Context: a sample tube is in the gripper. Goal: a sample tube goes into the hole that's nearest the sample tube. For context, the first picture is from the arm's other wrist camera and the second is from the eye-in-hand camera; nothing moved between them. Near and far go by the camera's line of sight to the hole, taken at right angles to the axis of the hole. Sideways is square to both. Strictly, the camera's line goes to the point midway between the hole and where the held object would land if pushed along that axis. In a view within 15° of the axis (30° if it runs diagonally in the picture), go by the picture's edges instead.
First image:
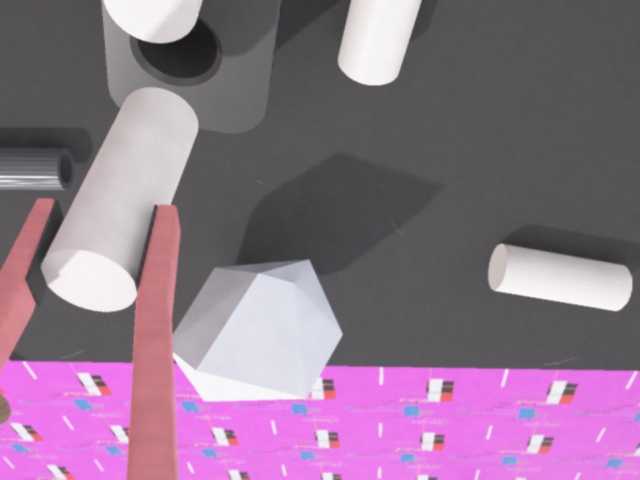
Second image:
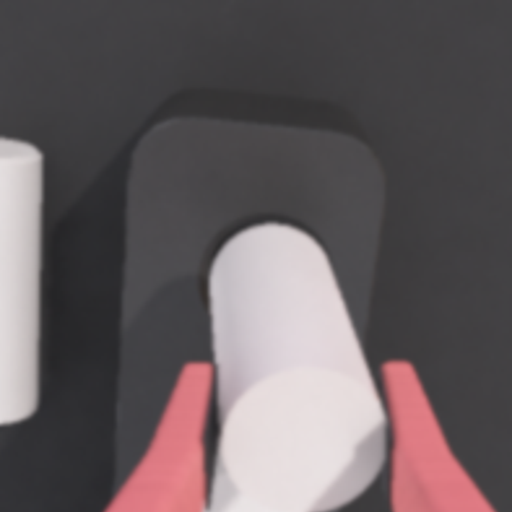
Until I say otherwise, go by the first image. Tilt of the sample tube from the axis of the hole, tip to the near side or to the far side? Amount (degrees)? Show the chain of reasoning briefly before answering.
If it were straight, the sample tube would be seen about 42° from end-on
It's seen about 42° from end-on
Its tail end leans 42 - 42 = 0°
Final answer: 0°
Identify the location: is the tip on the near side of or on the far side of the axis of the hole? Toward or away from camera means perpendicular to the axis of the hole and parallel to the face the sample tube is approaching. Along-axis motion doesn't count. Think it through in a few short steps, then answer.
The first image: tip at (161, 117), hole at (176, 49)
The second image: tip at (270, 281), hole at (266, 280)
Let g be the gap along the axis, d the offset away from the first image's camera, and s the offset to the right in the first image
s ≈ 1.6 mm
In the first image it looks 18.0 mm out along the axis: 0.6 g + 0.8 d - 0.01 s = 18.0
In the second image it looks 0.2 mm out along the axis: 0.3 g - 0.9 d - 0.32 s = 0.2
Solving: g = 21.5 mm, d = 6.4 mm
Final answer: Far side
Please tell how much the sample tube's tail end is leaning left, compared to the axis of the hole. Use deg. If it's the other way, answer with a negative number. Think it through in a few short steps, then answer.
Tip at (161, 117)
50 mm back along its center line: (99, 257)
If it were straight, that would be at (116, 265)
The difference has a component of 18.1 px left
At about 4.77 px/mm, that's 18.1 / 4.77 = 3.8 mm
Its tail end leans asin(3.8 / 50) = 4° that way, so its tip points right
Final answer: 4
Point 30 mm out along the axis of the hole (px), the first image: (154, 119)
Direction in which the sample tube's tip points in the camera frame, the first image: [0.12, -0.73, 0.68]
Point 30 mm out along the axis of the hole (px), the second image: (267, 337)
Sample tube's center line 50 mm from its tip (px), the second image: (299, 418)
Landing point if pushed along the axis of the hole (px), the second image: (269, 246)
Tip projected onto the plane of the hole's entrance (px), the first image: (176, 68)
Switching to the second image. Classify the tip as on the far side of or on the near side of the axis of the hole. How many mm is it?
Near side, 6.6 mm
